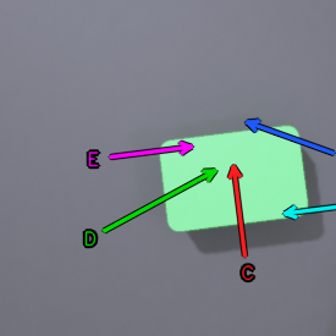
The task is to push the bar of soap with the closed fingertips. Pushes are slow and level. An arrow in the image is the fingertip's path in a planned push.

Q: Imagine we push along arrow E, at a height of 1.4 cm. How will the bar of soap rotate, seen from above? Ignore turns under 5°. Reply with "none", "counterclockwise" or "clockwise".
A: clockwise
